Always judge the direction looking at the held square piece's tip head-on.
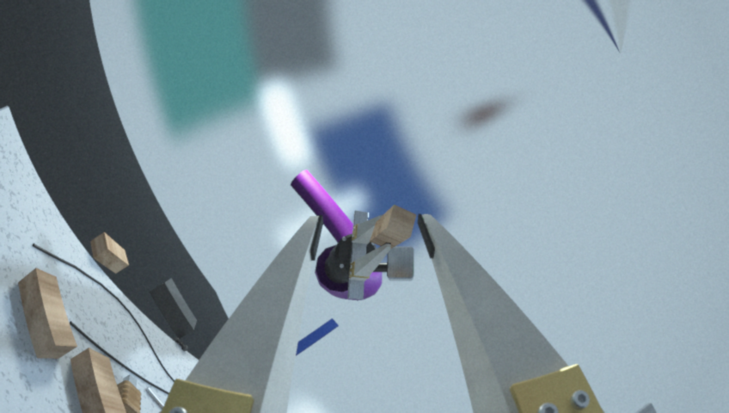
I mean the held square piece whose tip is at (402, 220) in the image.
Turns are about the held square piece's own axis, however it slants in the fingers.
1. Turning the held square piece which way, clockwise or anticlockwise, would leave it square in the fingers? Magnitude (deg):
Anticlockwise, 15°
